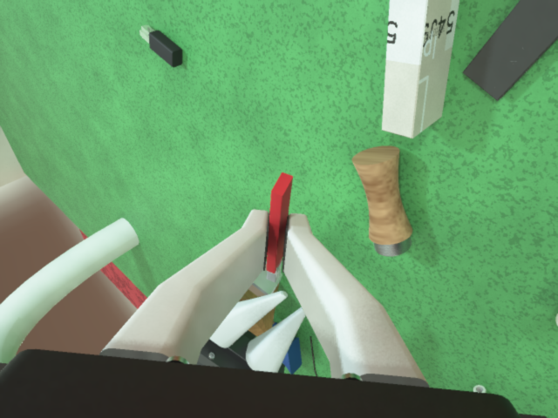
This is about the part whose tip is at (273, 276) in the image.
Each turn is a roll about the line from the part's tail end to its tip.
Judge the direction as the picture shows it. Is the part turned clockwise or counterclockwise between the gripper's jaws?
Clockwise
